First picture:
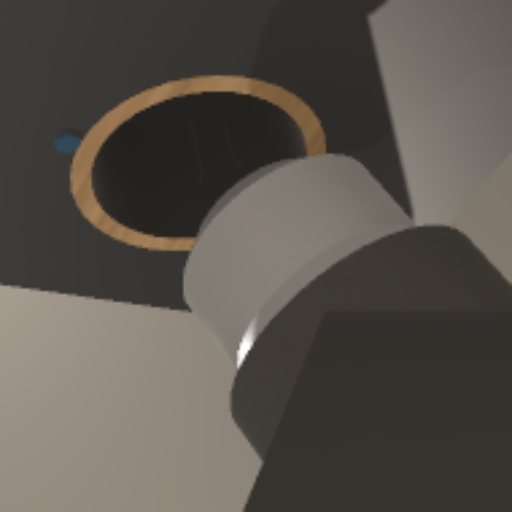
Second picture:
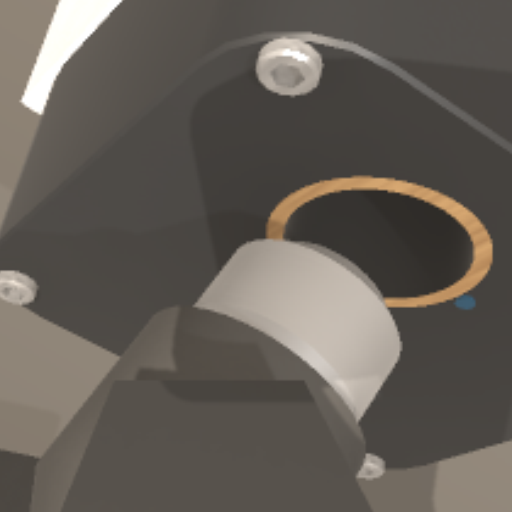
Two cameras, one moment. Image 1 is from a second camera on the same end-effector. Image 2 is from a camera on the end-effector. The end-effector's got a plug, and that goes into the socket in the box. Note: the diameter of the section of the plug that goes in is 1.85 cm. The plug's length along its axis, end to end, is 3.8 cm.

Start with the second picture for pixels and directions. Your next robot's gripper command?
Swing the plug's rear end 21 degrees right and 3 degrees away from the camera, pivoting on its leading end. Move the plug 4.1 mm right and 0.6 mm away from the camera. Then push it straight in.
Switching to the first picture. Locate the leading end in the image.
(262, 218)
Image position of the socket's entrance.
(200, 169)
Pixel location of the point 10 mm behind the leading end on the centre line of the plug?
(328, 300)
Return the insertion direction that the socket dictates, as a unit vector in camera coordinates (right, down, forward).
[-0.24, -0.76, 0.60]
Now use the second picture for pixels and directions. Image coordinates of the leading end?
(326, 290)
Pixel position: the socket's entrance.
(376, 247)
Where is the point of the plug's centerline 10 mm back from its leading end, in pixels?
(273, 365)
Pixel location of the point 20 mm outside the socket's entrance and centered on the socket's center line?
(347, 426)
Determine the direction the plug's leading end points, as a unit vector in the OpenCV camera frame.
[0.57, -0.70, 0.43]
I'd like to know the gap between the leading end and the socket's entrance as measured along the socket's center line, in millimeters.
6.4 mm
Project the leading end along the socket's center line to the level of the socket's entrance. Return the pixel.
(336, 237)
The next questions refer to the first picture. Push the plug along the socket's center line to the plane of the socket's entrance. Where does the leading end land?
(247, 162)
